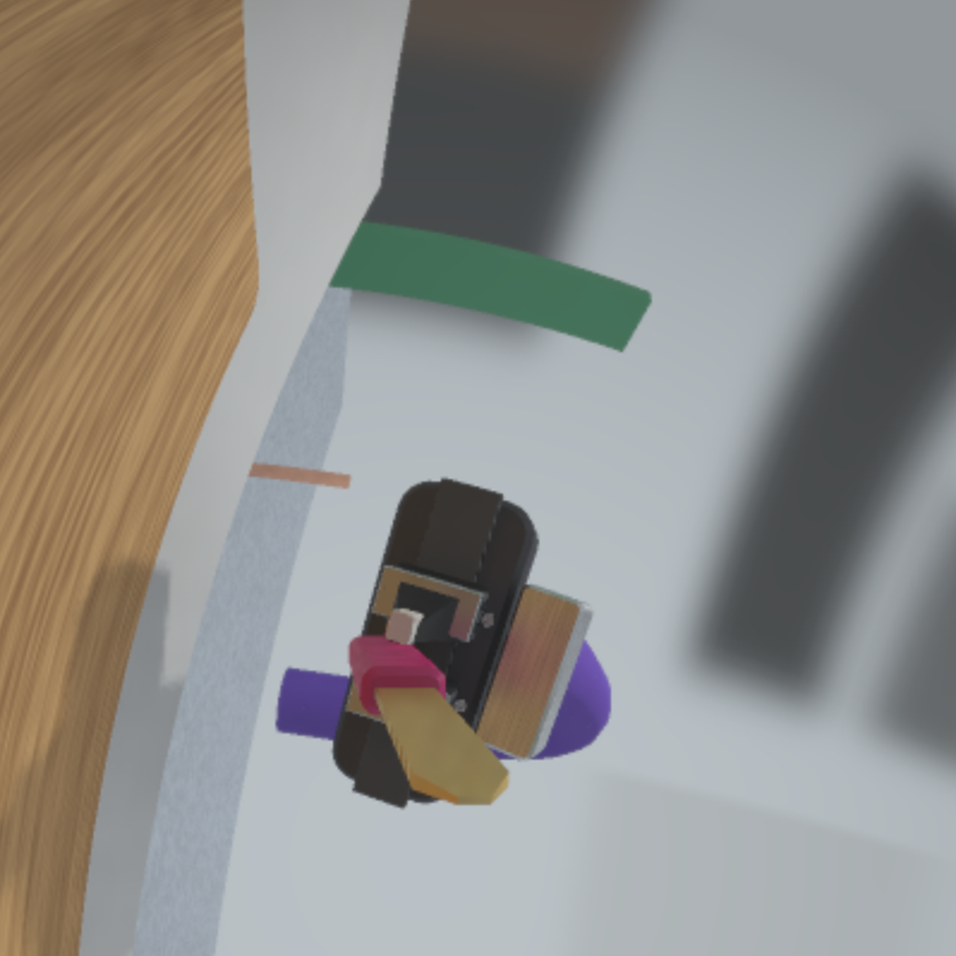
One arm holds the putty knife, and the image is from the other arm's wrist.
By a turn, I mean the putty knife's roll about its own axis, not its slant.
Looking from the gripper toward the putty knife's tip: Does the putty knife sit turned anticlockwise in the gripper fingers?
no

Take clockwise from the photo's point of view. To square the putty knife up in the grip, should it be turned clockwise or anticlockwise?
clockwise

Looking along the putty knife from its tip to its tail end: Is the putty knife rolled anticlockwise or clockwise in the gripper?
anticlockwise
